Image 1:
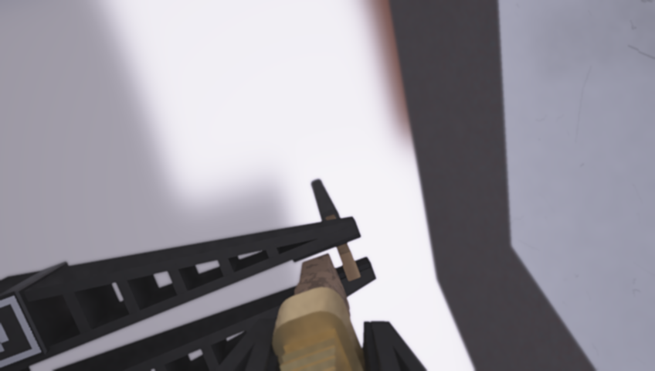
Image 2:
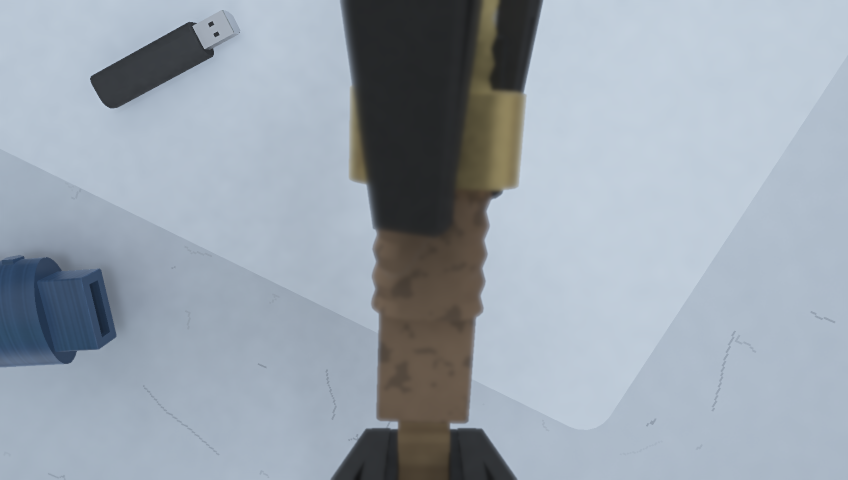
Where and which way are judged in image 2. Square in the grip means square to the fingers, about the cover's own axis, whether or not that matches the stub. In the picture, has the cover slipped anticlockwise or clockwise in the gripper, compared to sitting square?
anticlockwise
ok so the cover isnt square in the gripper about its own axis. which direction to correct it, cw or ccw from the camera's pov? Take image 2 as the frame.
cw
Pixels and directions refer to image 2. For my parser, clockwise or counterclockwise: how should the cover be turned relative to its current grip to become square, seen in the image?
clockwise
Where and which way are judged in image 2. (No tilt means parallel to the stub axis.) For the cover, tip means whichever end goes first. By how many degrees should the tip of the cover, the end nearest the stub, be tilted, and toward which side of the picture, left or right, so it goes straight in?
3° to the right
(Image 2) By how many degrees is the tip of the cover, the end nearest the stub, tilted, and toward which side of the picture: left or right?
3° to the left
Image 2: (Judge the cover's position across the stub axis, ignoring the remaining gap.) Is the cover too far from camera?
No
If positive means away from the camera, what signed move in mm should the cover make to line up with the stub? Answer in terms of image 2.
+7.1 mm
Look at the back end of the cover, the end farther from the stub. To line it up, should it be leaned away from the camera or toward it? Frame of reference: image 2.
Away
